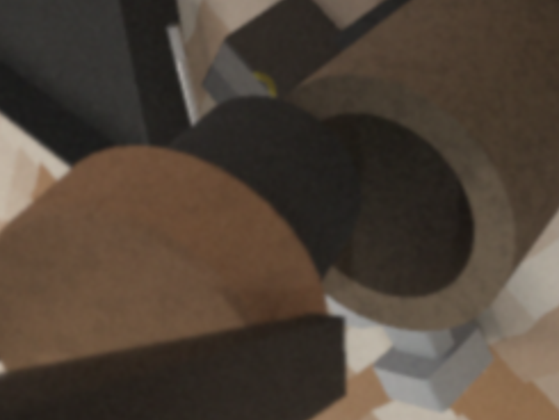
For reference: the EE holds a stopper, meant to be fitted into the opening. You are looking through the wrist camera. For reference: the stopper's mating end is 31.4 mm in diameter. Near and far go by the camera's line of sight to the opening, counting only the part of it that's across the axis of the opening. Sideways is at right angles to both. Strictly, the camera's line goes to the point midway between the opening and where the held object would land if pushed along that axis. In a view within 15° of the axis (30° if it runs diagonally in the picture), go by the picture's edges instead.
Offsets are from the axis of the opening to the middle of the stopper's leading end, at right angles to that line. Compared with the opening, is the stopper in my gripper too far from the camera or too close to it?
It's too far from the camera.

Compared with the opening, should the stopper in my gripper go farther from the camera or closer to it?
It should go closer to the camera.

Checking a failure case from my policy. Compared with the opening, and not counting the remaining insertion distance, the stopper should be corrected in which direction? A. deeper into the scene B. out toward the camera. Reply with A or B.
B

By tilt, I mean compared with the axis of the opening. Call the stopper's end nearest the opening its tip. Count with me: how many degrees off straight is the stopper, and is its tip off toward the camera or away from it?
4 degrees, away from the camera.

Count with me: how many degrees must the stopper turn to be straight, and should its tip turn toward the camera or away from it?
4 degrees, toward the camera.

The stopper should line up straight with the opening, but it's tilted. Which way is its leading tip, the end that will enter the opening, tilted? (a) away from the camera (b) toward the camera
a

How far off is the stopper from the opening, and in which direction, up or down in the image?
14 mm up

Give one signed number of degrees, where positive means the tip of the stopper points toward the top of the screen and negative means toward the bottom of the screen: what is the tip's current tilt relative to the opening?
6
